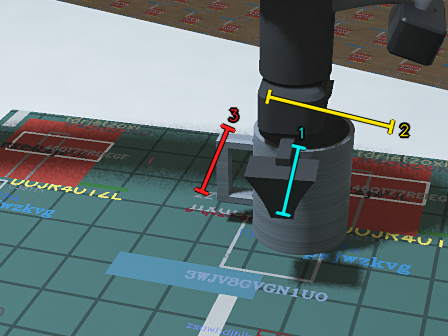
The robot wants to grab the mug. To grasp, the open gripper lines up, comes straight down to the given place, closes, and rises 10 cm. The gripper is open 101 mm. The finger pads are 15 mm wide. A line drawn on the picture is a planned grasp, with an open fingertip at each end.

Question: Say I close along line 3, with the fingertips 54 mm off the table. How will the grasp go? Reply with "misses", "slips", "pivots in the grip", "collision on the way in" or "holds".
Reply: holds
